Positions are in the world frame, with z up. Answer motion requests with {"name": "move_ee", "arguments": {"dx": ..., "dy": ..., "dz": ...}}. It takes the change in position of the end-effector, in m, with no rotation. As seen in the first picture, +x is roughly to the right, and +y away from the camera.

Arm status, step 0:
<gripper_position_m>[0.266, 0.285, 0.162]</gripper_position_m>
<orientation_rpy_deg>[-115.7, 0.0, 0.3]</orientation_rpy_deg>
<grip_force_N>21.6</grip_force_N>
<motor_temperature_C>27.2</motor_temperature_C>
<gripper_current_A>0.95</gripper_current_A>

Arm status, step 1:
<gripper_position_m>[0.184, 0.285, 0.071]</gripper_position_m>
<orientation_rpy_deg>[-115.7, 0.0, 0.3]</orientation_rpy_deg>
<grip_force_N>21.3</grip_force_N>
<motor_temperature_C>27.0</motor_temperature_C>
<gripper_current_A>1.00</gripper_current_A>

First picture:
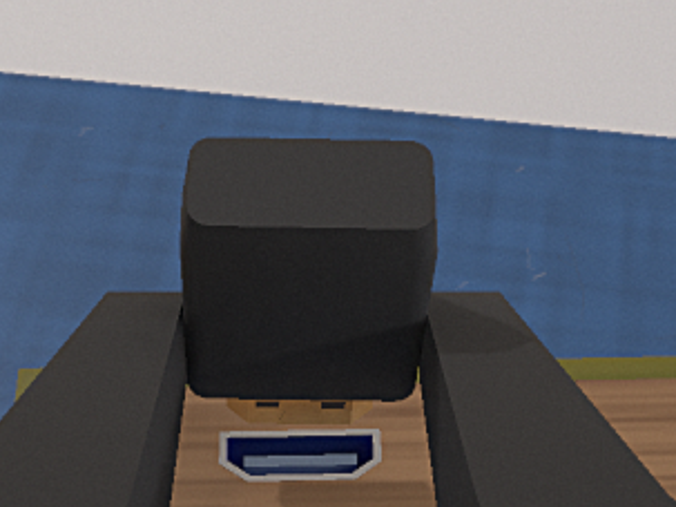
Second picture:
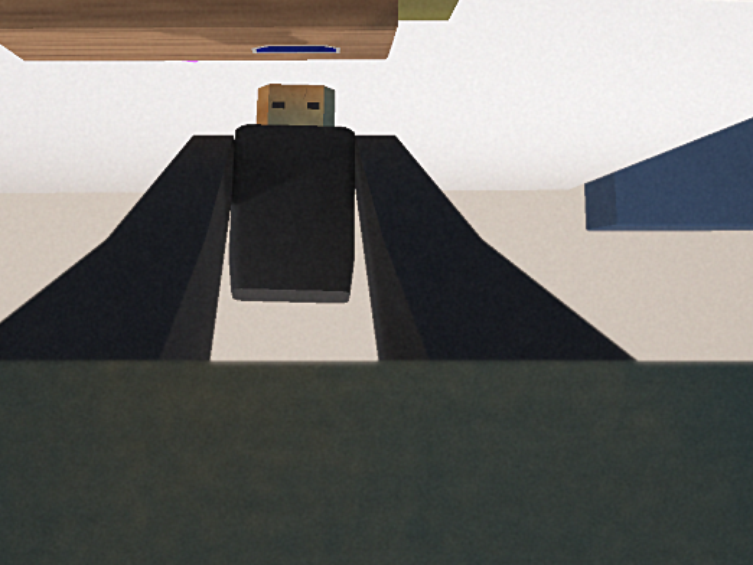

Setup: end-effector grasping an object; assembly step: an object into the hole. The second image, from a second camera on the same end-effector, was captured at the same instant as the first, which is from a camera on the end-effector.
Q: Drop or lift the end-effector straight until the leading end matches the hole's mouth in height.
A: {"name": "move_ee", "arguments": {"dx": 0.000, "dy": 0.000, "dz": -0.007}}
